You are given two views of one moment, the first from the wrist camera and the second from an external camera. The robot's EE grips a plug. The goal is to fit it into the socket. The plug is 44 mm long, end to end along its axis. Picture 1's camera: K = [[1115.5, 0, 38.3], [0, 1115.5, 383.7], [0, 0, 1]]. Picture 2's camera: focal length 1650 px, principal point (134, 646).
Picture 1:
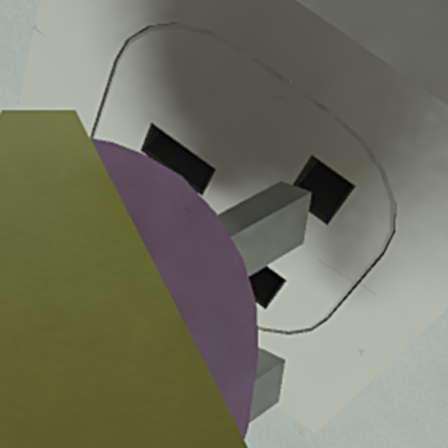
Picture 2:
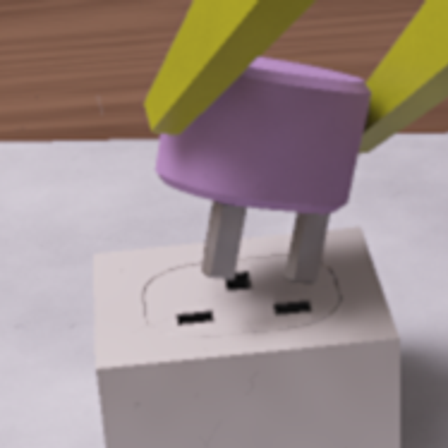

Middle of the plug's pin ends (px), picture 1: (217, 267)
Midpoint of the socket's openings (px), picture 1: (225, 194)
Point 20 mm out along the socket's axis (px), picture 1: (133, 299)
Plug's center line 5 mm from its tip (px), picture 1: (191, 282)
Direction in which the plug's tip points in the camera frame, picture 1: [0.71, -0.41, 0.58]
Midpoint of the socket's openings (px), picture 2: (240, 294)
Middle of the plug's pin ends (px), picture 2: (236, 268)
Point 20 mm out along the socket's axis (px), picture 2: (235, 211)
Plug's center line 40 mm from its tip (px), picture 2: (270, 83)
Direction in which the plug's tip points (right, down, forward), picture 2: [-0.16, 0.90, 0.40]
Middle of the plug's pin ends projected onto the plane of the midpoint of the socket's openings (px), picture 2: (238, 304)
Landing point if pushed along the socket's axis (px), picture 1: (255, 222)

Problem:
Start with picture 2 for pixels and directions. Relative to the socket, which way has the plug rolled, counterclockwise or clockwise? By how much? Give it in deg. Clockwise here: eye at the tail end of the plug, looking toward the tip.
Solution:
Counterclockwise, 27.0°

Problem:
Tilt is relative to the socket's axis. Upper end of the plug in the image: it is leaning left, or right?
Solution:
right

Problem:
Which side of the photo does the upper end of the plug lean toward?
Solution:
The right.

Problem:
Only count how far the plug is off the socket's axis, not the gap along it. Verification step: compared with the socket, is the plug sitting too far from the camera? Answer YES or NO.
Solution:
NO

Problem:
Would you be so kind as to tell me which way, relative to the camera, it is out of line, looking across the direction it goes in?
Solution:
Toward the camera

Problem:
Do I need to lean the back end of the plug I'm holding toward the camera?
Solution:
Yes.

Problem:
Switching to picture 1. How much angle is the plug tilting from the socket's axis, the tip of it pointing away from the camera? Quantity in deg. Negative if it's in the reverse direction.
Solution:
13.8

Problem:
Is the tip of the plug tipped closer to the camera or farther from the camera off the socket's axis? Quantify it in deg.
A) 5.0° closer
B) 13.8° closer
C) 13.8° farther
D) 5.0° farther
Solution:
C
